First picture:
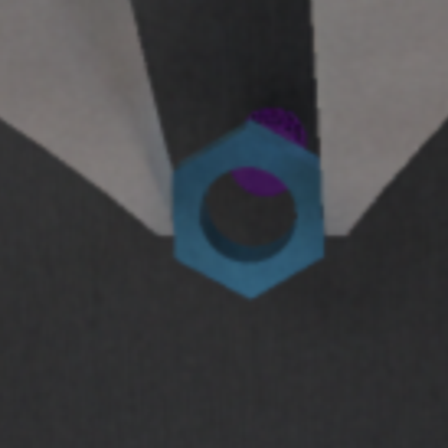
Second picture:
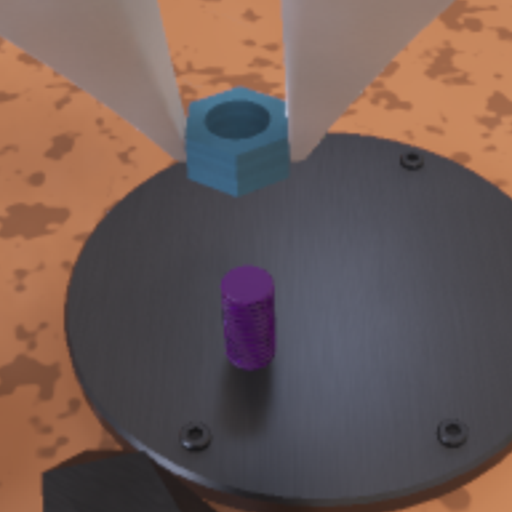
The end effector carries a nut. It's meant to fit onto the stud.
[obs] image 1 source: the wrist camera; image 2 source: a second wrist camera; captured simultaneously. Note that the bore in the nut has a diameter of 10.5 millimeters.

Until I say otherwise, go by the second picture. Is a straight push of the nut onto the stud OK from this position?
Yes. It's lined up and straight, so slide it straight on.
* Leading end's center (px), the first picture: (253, 201)
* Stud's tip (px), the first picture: (265, 161)
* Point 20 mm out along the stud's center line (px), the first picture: (256, 187)
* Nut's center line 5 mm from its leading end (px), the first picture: (250, 209)
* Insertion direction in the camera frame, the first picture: [0.00, -0.23, 0.97]
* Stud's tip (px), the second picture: (247, 283)
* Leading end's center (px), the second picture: (239, 161)
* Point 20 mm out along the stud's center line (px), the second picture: (242, 199)
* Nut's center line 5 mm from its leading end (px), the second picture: (238, 136)
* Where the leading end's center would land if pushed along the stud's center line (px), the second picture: (246, 282)
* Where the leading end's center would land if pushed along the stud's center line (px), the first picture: (266, 162)
